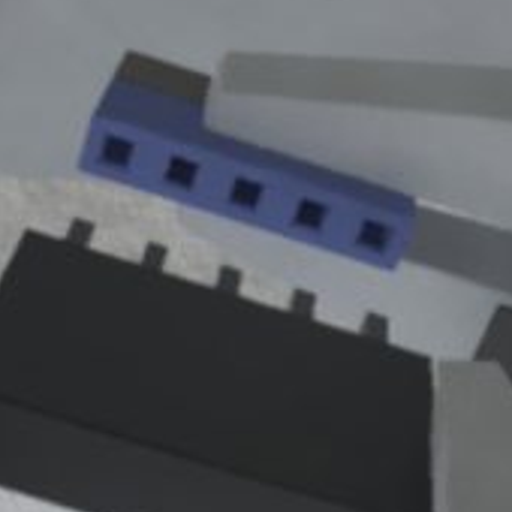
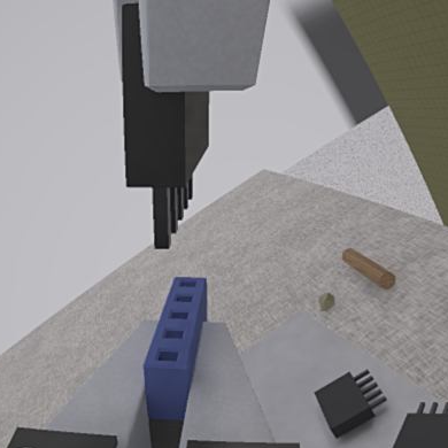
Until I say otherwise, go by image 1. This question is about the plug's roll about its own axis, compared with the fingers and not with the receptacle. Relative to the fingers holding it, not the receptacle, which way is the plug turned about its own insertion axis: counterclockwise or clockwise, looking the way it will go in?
Clockwise

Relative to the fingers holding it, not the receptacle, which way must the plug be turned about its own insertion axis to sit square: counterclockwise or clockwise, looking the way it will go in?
Counterclockwise

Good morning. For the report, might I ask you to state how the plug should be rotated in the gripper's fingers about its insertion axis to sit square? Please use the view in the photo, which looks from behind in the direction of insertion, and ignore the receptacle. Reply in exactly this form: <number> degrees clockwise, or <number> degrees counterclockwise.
19 degrees counterclockwise
